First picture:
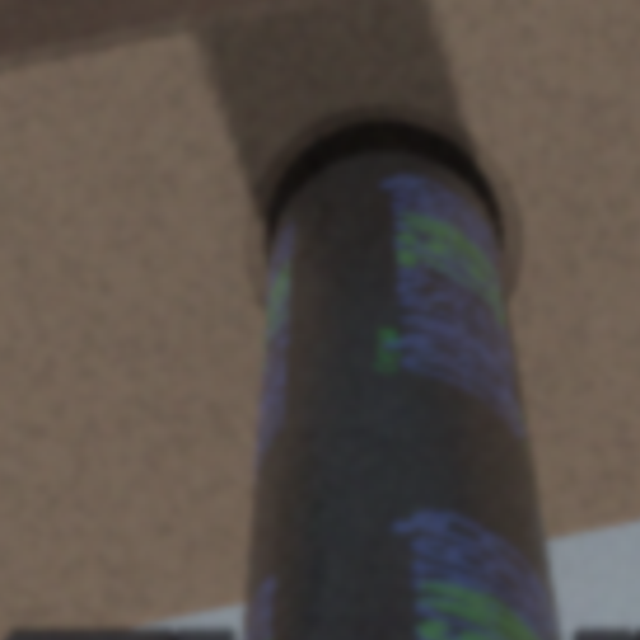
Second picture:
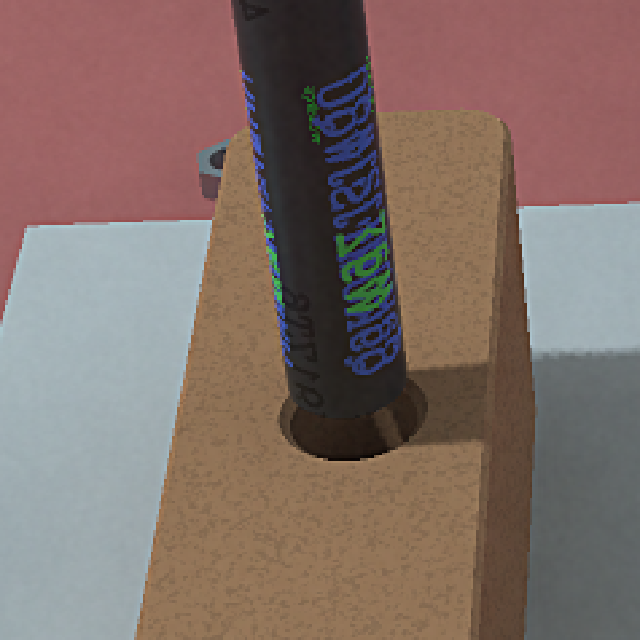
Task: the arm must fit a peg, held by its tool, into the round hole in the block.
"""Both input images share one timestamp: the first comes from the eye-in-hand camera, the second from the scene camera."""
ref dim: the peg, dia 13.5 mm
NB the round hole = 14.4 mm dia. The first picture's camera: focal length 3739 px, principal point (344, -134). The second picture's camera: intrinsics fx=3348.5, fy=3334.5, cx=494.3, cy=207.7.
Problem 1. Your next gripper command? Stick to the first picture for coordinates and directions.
It's lined up and straight, so guide it straight in.
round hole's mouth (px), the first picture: (383, 242)
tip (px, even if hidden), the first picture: (385, 260)
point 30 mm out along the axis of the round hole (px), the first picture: (390, 392)
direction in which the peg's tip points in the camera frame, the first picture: [0.00, -0.16, 0.99]
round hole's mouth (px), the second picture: (353, 412)
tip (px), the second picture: (348, 387)
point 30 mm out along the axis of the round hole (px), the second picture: (324, 196)
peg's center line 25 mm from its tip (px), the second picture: (324, 206)
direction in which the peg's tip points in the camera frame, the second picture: [0.08, 0.81, 0.58]
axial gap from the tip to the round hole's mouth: 3.7 mm
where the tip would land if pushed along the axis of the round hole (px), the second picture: (352, 412)
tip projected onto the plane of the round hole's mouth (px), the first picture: (384, 244)
